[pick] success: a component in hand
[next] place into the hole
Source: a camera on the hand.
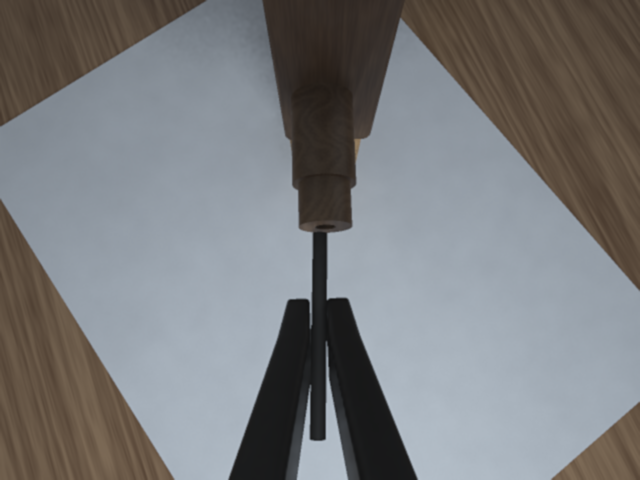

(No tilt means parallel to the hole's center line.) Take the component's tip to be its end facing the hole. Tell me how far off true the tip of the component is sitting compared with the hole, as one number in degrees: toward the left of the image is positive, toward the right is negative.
-2°

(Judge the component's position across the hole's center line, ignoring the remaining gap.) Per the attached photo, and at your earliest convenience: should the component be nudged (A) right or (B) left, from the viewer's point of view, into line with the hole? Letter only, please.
A

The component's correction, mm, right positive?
1.9 mm
